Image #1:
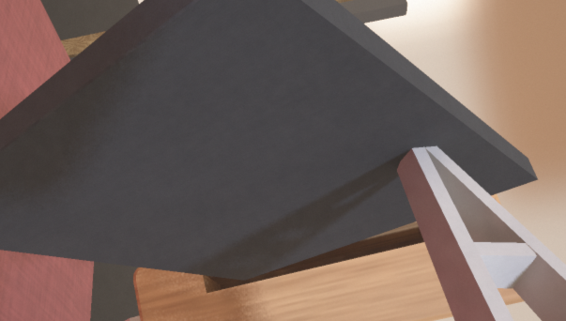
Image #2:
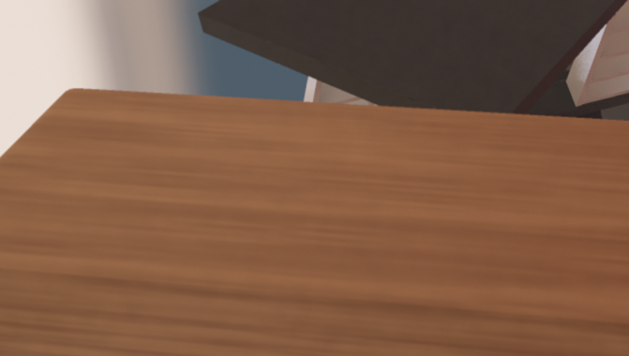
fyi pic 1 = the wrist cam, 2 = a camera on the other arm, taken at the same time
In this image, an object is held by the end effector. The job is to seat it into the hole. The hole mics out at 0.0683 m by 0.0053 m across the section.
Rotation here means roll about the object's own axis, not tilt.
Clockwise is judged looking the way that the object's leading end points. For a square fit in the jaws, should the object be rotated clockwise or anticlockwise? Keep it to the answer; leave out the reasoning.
clockwise
